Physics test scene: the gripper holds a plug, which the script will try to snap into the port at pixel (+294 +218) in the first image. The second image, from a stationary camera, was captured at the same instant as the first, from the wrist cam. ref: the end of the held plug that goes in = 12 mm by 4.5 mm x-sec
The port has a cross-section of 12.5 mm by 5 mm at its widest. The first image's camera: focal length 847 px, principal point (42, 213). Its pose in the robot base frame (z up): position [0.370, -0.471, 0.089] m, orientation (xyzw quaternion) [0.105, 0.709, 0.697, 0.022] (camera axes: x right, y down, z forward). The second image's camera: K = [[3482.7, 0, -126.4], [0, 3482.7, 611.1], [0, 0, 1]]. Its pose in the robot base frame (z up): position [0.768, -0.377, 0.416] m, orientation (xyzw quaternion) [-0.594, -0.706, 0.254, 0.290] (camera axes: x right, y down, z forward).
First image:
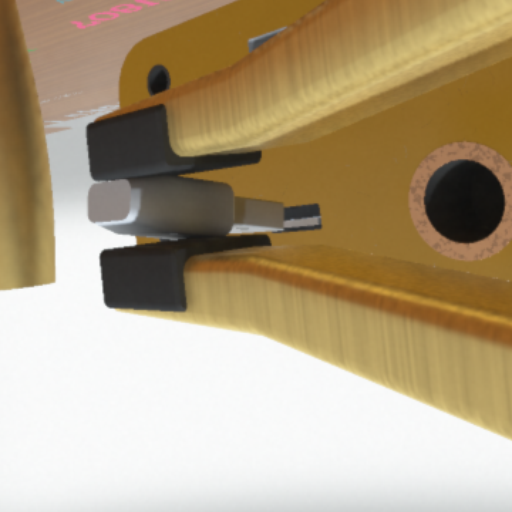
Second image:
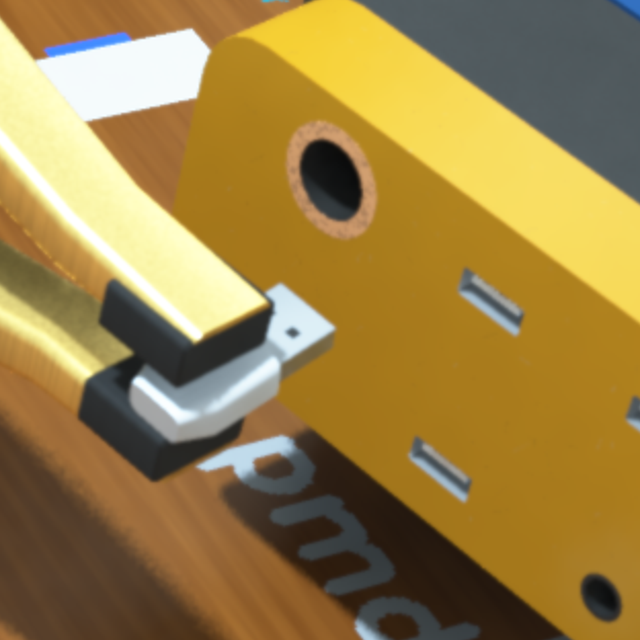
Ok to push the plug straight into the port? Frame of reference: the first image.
No. Swing the plug's tail end 10° toward the bottom of the picture, pivoting on its tip. Shift the plug 0.9 mm toward the bottom of the picture and 13.9 mm to the far side. Then slide it straight in.
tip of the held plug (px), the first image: (256, 218)
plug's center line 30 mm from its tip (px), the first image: (111, 201)
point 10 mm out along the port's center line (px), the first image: (258, 223)
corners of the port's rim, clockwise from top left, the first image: (268, 209), (319, 203), (322, 229), (271, 233)
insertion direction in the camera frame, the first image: [0.84, -0.08, 0.54]
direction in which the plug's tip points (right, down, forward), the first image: [0.84, 0.08, 0.54]
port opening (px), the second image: (490, 301)
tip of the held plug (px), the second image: (307, 314)
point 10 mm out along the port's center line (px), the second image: (445, 324)
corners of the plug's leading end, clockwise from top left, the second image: (281, 281), (336, 327), (333, 348), (278, 302)
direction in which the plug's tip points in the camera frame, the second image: [0.78, -0.50, 0.38]
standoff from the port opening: 25.2 mm
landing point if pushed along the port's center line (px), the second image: (423, 257)
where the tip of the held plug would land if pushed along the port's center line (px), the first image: (354, 206)
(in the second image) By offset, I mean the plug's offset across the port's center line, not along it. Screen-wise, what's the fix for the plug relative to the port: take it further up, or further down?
Take it further down on the screen.
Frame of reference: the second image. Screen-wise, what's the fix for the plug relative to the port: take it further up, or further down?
Take it further down on the screen.
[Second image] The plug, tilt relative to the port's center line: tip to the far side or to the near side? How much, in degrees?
near side, 8°
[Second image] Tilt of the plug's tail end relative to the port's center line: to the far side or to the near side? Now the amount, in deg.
far side, 8°
